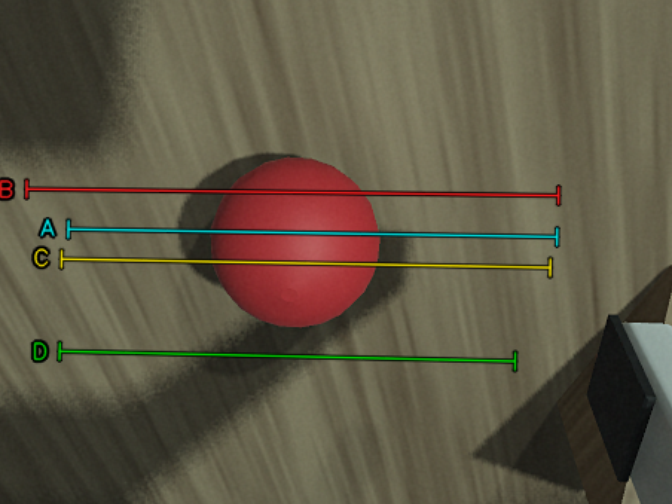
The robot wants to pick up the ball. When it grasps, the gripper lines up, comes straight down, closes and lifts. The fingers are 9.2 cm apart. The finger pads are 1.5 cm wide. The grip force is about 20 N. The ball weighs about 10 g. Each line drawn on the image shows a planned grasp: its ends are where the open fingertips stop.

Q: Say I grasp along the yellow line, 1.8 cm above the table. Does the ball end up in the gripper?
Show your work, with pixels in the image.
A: Open fingertips: (61, 259) and (550, 267)
Way in: clear.
The fingers overlap it by 1.4 cm from their tips.
Width at the pads: 3.0 cm
Once gripped, the pads press on it about 10° from head-on.
Weight: about 10 g
Center of mass: (294, 241), 0.3 cm horizontally from the middle of where it's gripped
The pads can hold that.
Answer: Yes.
